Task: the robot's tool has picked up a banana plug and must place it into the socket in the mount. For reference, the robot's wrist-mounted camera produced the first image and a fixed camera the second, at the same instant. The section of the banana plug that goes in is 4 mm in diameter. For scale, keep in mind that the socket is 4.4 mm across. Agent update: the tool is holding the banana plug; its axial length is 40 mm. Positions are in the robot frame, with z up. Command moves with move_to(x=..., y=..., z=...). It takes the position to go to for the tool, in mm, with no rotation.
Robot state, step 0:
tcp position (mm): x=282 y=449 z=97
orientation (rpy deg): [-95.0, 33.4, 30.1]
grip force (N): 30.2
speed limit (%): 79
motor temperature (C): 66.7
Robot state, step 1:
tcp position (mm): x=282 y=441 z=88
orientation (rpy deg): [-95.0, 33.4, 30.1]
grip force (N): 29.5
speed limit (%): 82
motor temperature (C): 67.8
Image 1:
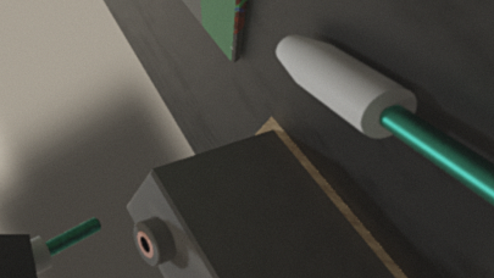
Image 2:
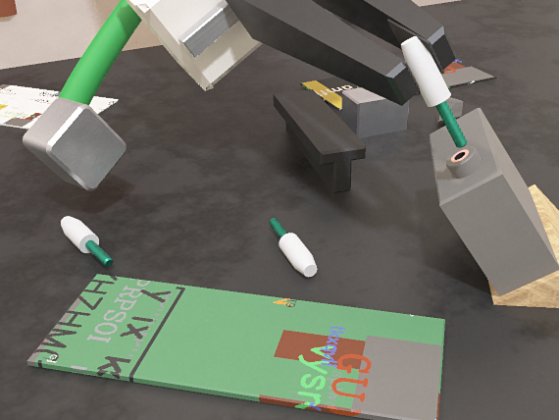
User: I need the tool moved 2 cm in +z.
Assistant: move_to(x=282, y=441, z=108)

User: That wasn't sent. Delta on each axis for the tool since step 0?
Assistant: x=0 y=-8 z=-9

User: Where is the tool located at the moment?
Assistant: x=282 y=441 z=88

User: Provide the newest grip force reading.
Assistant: 29.5 N
